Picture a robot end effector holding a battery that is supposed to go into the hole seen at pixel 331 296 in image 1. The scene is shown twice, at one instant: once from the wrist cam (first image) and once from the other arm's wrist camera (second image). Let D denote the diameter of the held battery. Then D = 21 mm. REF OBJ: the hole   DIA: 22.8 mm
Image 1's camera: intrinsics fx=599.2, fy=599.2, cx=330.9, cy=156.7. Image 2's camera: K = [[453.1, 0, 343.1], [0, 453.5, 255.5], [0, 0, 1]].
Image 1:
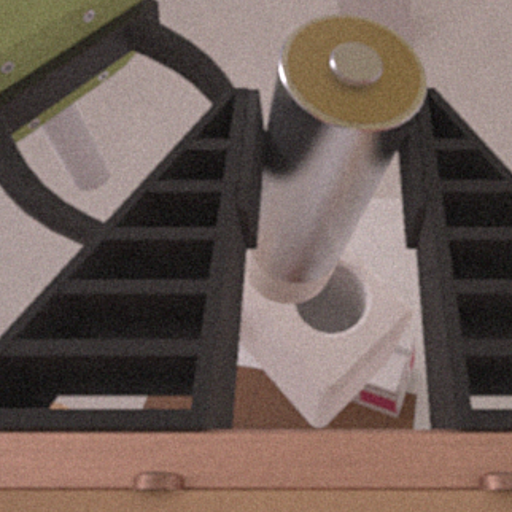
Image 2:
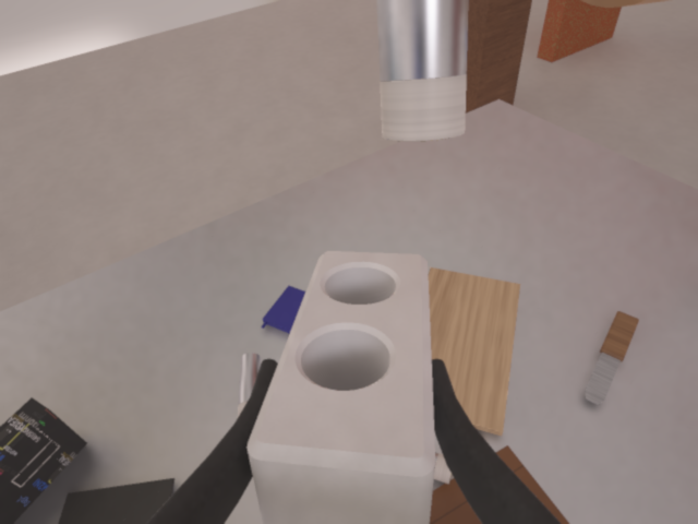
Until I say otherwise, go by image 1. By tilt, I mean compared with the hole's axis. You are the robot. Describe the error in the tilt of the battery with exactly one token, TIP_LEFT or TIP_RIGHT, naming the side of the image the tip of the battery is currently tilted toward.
TIP_LEFT

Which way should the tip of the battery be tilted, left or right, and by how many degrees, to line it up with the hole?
Right, 6.6 degrees

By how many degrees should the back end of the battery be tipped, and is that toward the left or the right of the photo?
6.6°, toward the left.

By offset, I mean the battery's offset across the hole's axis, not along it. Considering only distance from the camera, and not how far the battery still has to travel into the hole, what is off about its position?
It is too close to the camera

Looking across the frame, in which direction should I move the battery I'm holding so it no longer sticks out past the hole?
To the right.

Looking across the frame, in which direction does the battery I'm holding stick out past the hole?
To the left.
